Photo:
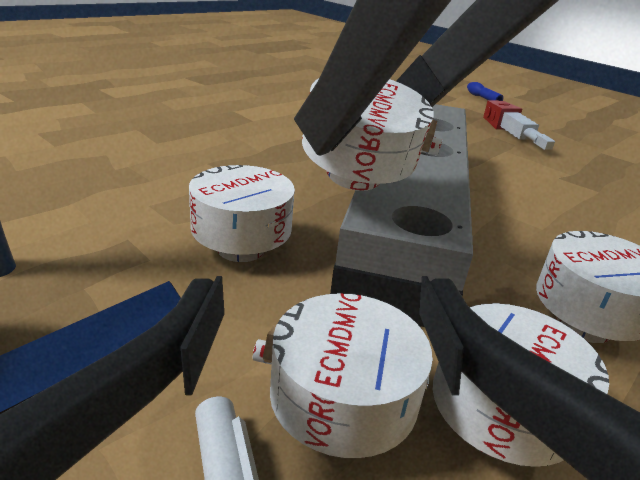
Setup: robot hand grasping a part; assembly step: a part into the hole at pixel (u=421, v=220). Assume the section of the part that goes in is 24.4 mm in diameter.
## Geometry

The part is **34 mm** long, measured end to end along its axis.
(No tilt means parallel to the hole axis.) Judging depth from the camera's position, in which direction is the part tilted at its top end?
Toward the camera's position
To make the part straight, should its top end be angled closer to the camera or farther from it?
It should be angled farther from the camera.
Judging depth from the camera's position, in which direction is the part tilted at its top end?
Toward the camera's position
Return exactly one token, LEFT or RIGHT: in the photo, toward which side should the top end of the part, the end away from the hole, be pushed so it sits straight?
LEFT
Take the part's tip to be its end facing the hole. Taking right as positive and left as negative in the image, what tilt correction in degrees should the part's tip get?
6°
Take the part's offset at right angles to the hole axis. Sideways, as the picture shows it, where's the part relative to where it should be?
Too far left
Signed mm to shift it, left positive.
-30.7 mm
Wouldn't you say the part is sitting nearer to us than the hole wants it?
No
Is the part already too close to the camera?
No
